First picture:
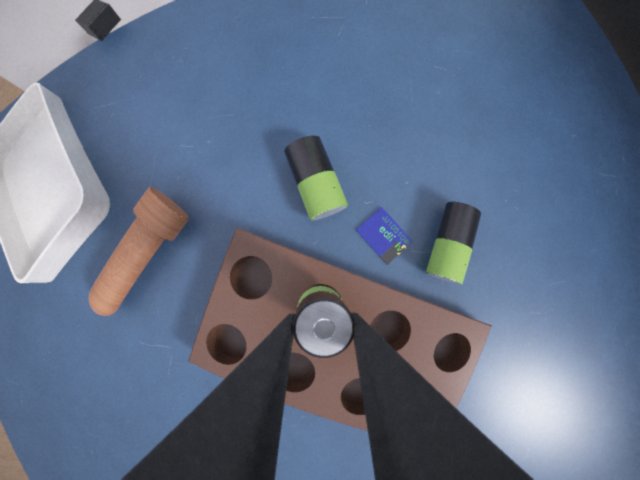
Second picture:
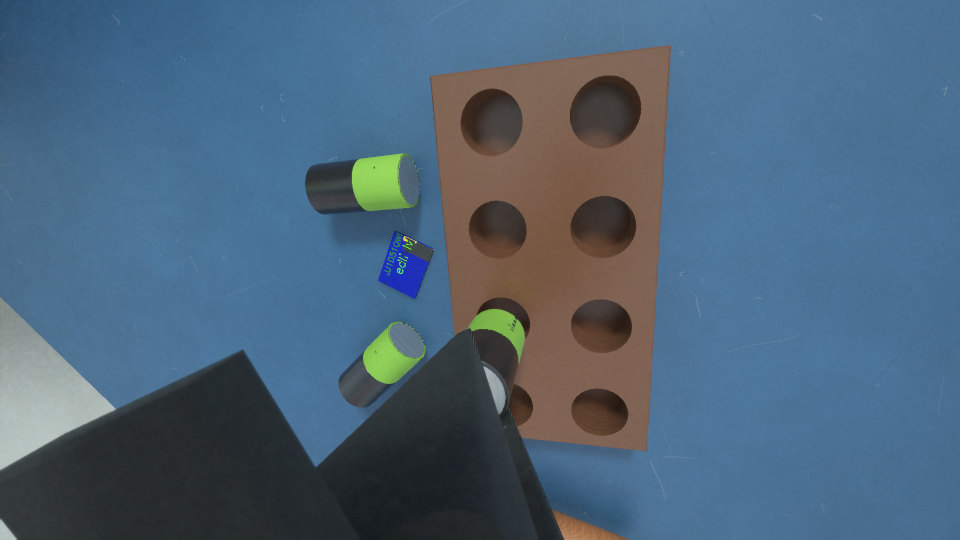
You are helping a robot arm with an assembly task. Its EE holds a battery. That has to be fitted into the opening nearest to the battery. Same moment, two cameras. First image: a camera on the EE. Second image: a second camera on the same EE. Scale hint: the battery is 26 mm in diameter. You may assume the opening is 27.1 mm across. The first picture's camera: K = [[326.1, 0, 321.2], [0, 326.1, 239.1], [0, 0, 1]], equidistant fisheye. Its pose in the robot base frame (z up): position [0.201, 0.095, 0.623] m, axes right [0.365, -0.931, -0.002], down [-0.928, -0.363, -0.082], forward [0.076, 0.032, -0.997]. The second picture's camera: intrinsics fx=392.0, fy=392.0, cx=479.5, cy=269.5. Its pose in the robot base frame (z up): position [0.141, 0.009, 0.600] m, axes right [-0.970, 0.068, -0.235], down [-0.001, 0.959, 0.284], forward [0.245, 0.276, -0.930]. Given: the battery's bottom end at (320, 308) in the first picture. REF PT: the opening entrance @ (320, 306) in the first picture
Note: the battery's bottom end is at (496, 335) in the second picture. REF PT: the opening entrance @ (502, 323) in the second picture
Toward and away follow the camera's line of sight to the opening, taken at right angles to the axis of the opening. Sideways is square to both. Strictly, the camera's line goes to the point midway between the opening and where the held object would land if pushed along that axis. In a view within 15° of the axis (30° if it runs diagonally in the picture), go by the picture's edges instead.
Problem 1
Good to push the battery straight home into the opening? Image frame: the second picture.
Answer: No. Tilt the battery's tail end 3° away from the camera, pivoting on its leading end. Then slide it straight in.
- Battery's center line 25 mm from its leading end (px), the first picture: (322, 317)
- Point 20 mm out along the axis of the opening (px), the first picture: (320, 310)
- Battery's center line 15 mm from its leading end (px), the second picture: (490, 349)
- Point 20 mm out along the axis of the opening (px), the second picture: (494, 341)
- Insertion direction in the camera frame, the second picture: [0.23, -0.28, 0.93]
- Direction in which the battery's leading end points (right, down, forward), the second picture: [0.21, -0.24, 0.95]
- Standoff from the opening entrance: 13.8 mm
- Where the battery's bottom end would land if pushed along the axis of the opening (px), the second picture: (502, 323)
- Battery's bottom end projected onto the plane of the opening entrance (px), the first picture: (320, 305)
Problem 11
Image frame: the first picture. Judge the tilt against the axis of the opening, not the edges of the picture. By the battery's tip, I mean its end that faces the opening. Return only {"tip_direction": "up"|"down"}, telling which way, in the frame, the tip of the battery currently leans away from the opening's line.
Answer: {"tip_direction": "up"}
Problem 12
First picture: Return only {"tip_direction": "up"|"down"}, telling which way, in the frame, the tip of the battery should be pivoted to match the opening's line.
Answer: {"tip_direction": "down"}
